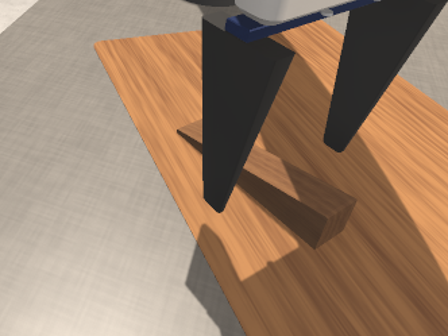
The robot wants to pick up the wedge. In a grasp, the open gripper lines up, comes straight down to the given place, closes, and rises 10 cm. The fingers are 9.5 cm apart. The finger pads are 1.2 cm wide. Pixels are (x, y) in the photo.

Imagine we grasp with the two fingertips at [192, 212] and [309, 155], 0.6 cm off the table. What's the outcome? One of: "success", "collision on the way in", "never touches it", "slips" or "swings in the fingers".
success
